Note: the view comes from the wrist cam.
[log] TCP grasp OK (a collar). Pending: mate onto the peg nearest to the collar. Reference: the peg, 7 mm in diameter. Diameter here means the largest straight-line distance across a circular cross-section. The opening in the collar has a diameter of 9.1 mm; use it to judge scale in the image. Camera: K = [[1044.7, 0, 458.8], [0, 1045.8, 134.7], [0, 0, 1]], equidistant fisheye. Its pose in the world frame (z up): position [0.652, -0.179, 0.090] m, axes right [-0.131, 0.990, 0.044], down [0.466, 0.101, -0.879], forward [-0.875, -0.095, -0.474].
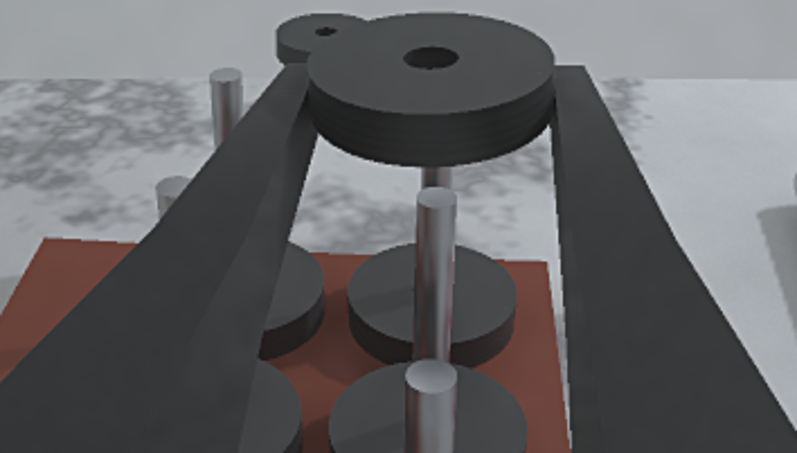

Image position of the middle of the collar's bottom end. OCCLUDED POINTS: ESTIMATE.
(432,108)

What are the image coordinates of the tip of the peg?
(437,197)

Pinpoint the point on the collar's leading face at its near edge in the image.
(429,168)

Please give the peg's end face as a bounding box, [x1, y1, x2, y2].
[416, 186, 457, 208]

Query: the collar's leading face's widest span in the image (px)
242 px

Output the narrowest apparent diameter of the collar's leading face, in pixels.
109 px

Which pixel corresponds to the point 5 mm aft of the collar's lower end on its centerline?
(431,80)

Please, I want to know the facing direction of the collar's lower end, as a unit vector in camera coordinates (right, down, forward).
[0.01, 0.88, 0.47]

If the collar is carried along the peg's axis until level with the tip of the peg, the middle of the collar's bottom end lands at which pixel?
(429,192)

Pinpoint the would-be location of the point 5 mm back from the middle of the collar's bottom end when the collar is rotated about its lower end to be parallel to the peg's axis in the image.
(433,80)

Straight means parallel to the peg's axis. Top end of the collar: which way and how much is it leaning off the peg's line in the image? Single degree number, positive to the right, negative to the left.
-3°

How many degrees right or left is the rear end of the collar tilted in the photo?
3° left.

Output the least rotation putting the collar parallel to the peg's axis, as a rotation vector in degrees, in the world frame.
[-3, 0, 0]

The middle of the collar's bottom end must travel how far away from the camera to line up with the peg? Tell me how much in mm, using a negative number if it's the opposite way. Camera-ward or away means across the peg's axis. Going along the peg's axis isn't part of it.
-1.6

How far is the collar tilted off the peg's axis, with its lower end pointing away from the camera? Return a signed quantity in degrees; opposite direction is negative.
0

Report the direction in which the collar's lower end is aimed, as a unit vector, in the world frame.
[0.00, 0.05, -1.00]

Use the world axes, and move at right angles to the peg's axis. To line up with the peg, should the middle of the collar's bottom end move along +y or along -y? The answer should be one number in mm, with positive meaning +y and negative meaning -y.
1.6
